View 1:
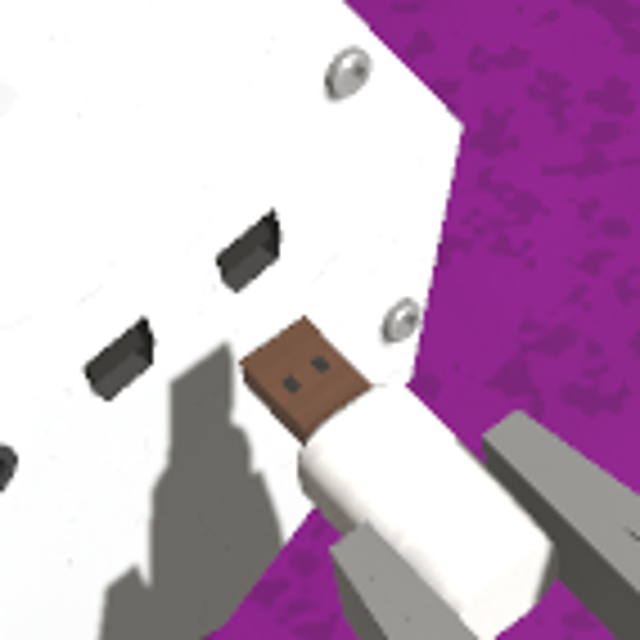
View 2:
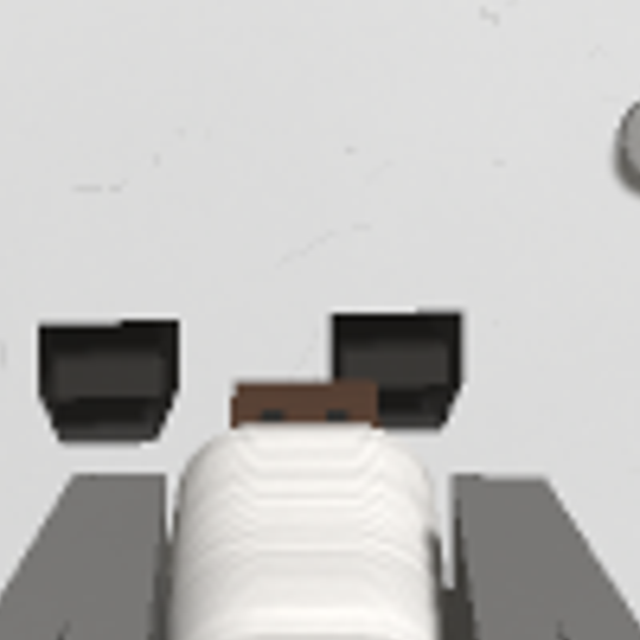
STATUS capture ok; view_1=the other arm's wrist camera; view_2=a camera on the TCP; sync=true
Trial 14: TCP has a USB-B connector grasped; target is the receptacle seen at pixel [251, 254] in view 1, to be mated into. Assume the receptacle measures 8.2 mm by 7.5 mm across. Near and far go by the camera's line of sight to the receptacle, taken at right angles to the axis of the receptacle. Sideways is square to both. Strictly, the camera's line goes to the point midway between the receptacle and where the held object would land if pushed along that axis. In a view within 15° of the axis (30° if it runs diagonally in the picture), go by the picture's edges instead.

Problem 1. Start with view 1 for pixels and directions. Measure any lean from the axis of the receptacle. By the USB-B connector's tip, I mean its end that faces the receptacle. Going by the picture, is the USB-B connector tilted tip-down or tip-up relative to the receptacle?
tip-up

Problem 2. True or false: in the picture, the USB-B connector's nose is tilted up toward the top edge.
True

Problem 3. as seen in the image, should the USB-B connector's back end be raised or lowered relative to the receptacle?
it should be raised.

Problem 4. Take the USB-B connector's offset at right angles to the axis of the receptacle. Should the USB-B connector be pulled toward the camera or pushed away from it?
pushed

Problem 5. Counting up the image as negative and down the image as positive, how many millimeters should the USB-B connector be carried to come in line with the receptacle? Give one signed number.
-7 mm
